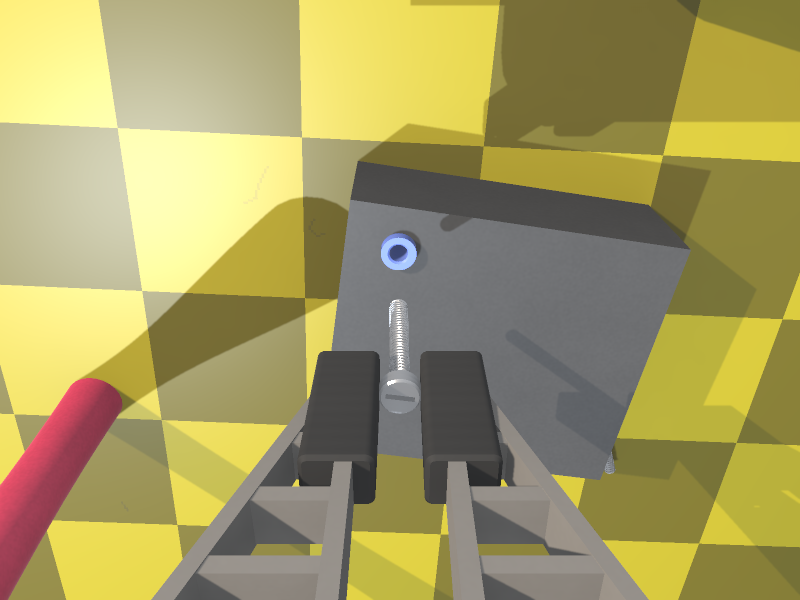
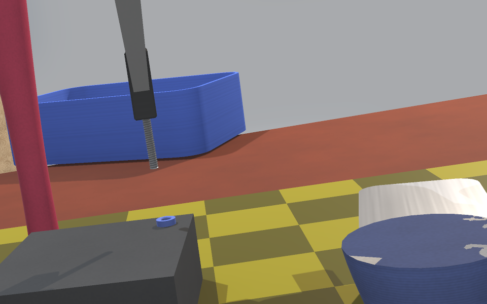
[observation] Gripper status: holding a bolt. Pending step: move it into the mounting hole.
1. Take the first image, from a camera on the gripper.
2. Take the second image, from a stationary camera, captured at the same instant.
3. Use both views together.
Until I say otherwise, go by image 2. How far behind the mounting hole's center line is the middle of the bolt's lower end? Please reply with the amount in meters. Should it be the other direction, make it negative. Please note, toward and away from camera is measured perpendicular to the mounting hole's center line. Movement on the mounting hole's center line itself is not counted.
0.0000

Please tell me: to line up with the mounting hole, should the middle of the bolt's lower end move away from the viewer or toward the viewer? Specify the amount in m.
0.0000 m

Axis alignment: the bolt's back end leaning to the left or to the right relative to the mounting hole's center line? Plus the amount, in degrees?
Left, 1°
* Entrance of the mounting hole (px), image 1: (398, 254)
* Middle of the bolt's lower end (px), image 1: (398, 306)
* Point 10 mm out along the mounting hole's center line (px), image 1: (398, 277)
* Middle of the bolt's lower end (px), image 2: (154, 168)
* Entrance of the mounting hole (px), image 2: (165, 218)
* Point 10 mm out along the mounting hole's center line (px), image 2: (161, 190)
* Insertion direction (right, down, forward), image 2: [0.12, 0.98, 0.18]
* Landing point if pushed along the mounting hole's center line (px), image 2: (161, 219)
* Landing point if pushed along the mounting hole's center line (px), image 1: (398, 260)
